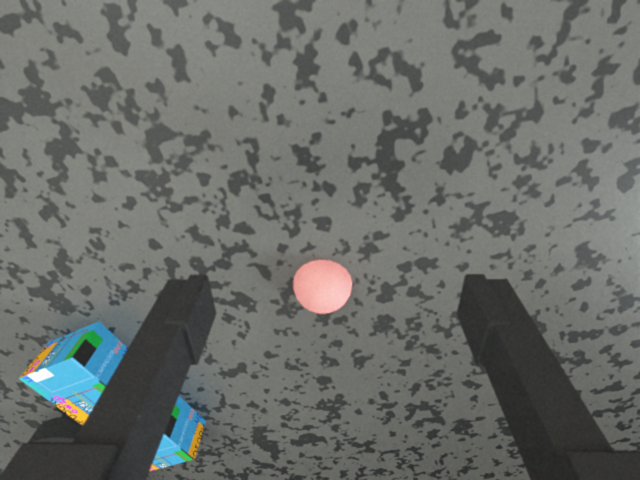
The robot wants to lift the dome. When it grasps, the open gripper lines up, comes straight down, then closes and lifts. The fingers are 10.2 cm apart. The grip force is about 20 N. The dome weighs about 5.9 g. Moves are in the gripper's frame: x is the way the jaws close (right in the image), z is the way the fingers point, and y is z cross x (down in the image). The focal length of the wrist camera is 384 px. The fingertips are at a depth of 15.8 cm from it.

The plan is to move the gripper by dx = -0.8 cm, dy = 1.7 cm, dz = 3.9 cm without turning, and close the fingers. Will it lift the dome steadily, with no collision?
No.

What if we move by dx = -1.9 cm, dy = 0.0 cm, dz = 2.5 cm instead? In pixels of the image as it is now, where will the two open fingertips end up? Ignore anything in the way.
[187, 260] and [404, 259]
